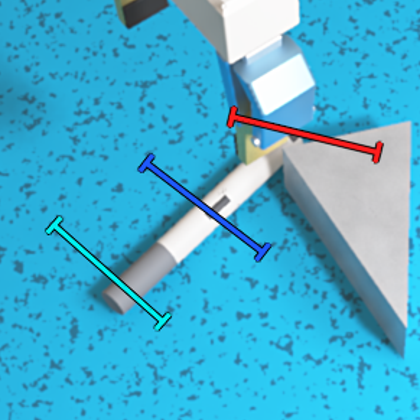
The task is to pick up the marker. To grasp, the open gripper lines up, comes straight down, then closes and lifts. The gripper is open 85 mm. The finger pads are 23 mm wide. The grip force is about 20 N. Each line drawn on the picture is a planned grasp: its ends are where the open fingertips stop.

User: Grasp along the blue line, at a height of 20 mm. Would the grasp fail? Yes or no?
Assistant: Yes
